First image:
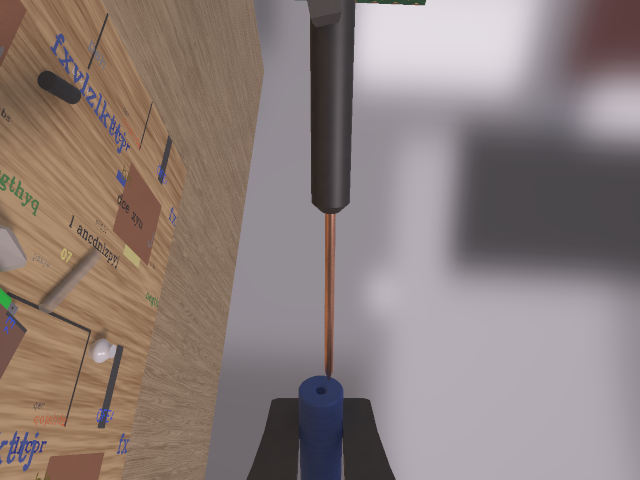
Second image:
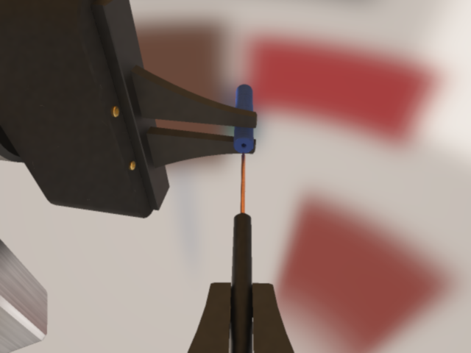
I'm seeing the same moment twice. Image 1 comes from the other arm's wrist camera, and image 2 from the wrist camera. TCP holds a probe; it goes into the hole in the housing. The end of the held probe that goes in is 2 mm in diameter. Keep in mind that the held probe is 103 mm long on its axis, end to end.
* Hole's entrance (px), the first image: (320, 389)
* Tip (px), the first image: (328, 380)
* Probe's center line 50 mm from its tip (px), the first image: (331, 152)
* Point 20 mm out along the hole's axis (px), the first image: (321, 312)
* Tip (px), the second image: (243, 152)
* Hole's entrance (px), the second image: (243, 145)
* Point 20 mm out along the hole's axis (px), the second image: (243, 174)
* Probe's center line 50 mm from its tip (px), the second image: (242, 237)
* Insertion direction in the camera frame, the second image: [0.03, -0.70, 0.71]
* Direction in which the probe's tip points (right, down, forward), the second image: [0.03, -0.70, 0.71]
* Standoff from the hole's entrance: 2.6 mm
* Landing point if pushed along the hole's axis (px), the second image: (243, 148)
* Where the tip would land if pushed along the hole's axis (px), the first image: (328, 389)
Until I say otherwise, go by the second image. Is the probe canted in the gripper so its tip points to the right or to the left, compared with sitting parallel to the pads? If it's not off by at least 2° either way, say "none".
none
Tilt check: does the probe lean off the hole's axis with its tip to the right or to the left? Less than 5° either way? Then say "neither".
neither
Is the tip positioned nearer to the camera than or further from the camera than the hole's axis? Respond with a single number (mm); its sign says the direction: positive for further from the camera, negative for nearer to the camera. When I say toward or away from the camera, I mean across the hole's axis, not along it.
1.7
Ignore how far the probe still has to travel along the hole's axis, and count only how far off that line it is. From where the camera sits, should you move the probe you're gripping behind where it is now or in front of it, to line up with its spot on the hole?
In front
